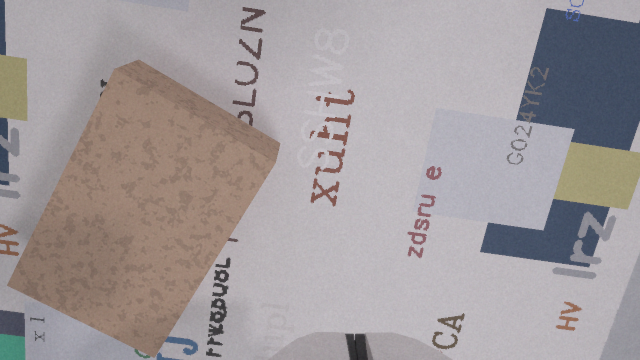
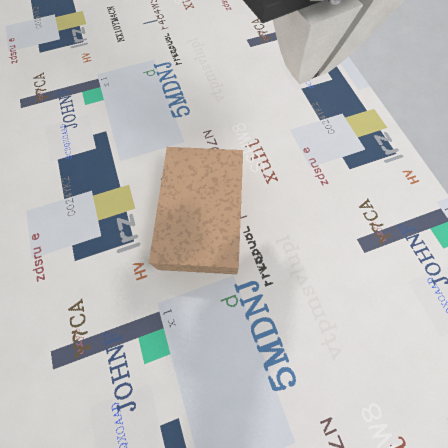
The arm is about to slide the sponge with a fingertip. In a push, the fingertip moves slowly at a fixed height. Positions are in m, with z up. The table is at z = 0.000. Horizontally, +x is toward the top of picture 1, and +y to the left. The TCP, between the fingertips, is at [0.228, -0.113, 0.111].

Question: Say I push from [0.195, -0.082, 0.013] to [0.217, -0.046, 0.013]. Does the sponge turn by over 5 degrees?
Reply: No.
